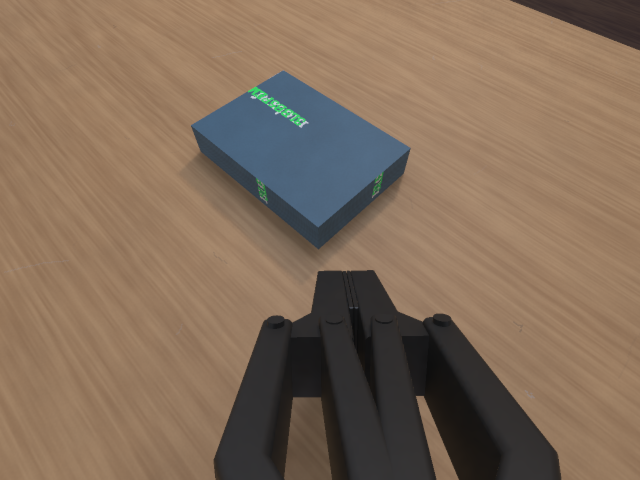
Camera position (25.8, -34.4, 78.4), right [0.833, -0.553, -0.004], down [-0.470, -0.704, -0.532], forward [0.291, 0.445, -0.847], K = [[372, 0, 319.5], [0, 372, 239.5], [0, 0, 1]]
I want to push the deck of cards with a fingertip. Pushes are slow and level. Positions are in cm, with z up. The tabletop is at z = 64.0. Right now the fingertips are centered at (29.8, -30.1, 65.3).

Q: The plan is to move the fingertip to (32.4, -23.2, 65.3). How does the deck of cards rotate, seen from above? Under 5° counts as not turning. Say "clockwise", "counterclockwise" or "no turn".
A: no turn

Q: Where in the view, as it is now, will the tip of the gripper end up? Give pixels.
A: (308, 156)

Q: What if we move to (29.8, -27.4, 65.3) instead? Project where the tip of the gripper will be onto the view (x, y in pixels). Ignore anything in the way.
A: (308, 242)

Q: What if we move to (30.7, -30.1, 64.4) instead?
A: (362, 289)

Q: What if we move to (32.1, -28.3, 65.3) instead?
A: (366, 231)

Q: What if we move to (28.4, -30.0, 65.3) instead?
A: (315, 309)

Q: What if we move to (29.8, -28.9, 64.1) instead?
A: (327, 282)
